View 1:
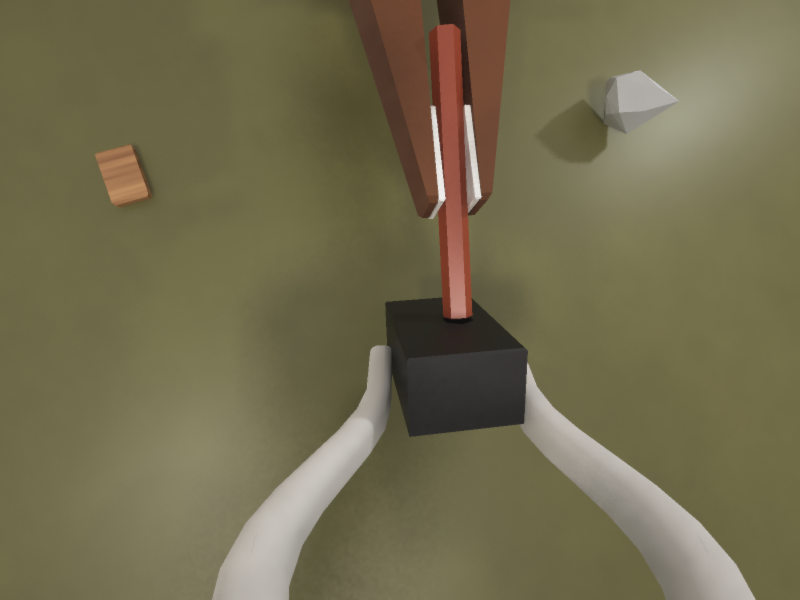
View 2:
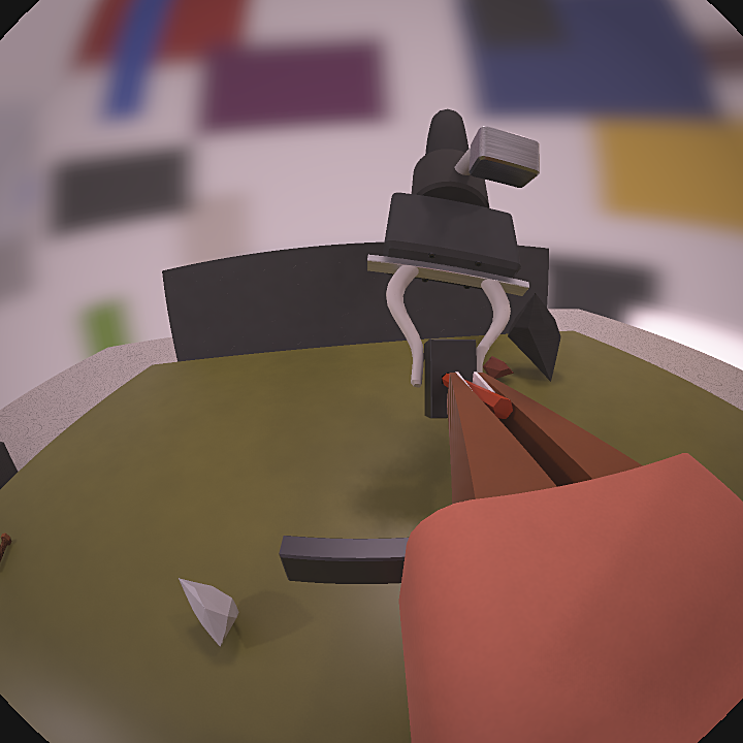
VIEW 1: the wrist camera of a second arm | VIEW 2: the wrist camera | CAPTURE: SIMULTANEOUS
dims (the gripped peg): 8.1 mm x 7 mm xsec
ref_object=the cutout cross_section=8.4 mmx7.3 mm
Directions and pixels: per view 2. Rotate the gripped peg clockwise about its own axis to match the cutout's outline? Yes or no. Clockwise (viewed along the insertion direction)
yes
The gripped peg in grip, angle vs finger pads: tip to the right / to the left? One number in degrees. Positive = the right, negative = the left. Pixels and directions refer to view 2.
0
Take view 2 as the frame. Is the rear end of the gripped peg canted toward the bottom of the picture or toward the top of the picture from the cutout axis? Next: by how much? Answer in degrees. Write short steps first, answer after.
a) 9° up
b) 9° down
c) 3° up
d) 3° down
Tip at [448, 379]
50 mm back along its center line: [479, 395]
If it were straight, that would be at [478, 376]
The difference has a component of 19.6 px toward the bottom of the picture
At about 2.39 px/mm, that's 19.6 / 2.39 = 8.2 mm
Its rear end leans asin(8.2 / 50) = 9° that way, so its tip points toward the top of the picture
Answer: b
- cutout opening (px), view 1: [457, 318]
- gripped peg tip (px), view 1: [457, 316]
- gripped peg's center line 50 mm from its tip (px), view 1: [449, 130]
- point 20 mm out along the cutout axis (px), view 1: [457, 247]
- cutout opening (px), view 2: [448, 379]
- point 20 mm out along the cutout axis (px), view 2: [458, 378]
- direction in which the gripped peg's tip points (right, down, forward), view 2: [-0.02, -0.10, 1.00]
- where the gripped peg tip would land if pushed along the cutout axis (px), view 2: [448, 379]
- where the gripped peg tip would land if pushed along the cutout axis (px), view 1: [457, 318]
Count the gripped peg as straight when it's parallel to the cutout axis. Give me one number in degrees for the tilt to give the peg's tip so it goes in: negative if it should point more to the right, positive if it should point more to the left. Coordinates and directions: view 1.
+3°
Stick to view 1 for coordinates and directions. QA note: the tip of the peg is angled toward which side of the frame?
Right
